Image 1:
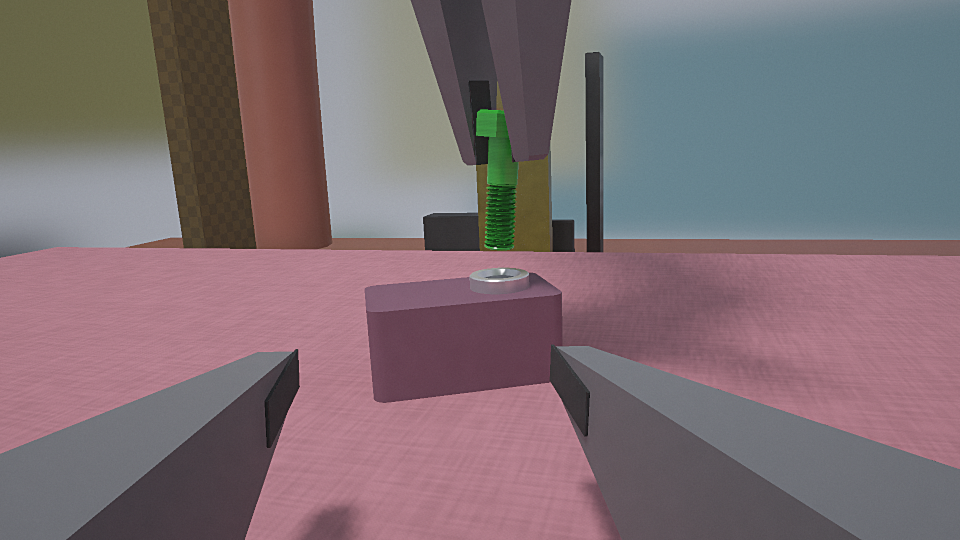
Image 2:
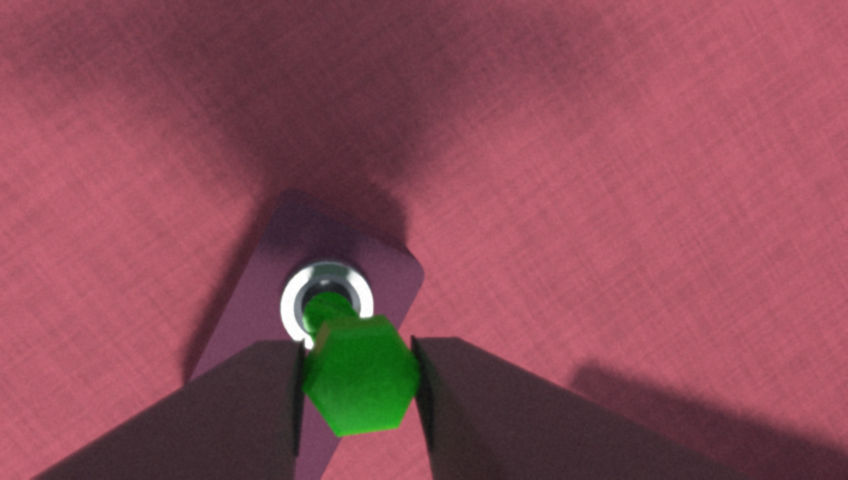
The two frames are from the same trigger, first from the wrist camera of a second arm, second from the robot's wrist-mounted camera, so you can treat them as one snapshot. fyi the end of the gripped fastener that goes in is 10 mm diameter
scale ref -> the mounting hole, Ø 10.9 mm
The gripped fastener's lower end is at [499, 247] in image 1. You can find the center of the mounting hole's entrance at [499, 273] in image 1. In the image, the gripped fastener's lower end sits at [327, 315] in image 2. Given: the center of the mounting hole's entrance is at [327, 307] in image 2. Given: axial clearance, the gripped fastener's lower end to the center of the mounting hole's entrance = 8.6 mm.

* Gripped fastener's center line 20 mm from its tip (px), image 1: [502, 185]
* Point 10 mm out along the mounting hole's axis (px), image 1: [498, 243]
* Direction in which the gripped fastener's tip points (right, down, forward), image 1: [-0.04, 0.97, 0.25]
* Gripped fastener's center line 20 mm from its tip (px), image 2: [342, 341]
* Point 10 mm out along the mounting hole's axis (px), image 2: [329, 320]
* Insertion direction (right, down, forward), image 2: [-0.16, -0.16, 0.97]
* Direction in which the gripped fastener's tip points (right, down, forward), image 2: [-0.25, -0.13, 0.96]
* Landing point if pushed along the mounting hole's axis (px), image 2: [326, 304]
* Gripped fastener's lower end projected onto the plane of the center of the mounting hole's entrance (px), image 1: [500, 273]
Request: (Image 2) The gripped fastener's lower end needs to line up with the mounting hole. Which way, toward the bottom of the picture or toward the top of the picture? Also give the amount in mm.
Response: 0.7 mm down
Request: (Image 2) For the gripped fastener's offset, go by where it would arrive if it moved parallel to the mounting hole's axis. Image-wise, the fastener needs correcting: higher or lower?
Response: Lower
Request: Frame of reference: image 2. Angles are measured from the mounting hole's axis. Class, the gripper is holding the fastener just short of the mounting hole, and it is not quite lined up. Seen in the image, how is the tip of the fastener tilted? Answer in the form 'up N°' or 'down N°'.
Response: down 2.0°
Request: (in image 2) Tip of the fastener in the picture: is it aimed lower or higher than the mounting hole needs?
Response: lower
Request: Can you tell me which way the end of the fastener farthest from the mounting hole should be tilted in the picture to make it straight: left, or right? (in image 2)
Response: Left
